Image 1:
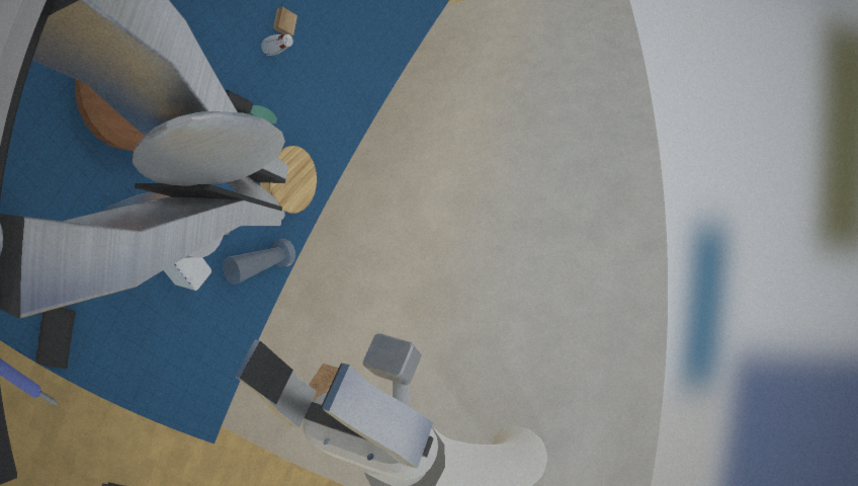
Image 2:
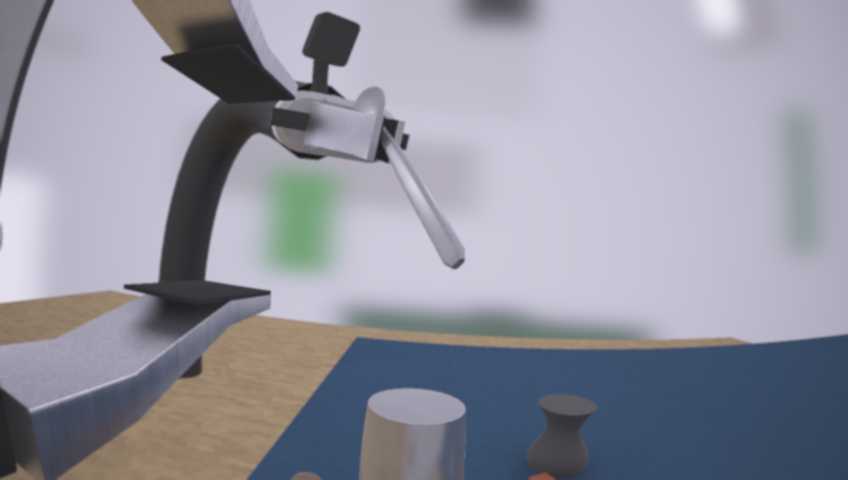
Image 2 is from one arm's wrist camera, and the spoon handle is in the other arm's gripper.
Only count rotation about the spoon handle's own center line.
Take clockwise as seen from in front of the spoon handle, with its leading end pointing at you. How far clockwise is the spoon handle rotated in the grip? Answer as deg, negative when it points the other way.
19.8
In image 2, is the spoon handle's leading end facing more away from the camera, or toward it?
toward
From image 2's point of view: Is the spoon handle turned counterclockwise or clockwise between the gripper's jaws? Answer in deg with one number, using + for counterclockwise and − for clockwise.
-19.8
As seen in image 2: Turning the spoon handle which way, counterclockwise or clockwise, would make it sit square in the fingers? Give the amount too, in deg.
19.8 degrees counterclockwise
